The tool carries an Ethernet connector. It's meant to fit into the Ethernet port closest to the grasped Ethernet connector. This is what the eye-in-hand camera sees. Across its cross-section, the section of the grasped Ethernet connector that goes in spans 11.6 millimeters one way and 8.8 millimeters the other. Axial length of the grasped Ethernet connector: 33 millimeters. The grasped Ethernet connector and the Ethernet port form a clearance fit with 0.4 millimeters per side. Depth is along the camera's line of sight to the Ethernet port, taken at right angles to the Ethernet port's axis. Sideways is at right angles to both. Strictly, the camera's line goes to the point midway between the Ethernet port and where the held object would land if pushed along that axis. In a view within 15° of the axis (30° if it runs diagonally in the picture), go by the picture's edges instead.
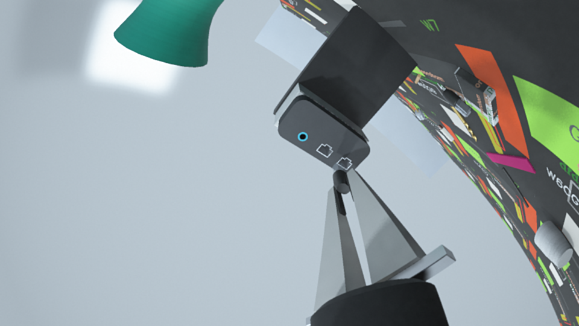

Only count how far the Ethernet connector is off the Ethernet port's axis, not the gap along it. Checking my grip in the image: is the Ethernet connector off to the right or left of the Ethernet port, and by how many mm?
Left, 6 mm
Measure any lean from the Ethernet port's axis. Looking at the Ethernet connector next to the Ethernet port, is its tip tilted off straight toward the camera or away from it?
Its tip is tilted off away from the camera.
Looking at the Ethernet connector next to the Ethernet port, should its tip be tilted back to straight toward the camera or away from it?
Its tip should be tilted back toward the camera.
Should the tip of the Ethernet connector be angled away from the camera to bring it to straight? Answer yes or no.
no
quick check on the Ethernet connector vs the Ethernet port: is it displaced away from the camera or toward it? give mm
toward the camera, 5 mm
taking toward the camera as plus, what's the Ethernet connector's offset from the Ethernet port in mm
+5 mm
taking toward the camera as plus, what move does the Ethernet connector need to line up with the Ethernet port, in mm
-5 mm
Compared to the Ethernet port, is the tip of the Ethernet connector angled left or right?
Right.
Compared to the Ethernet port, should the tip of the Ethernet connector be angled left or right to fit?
Left.
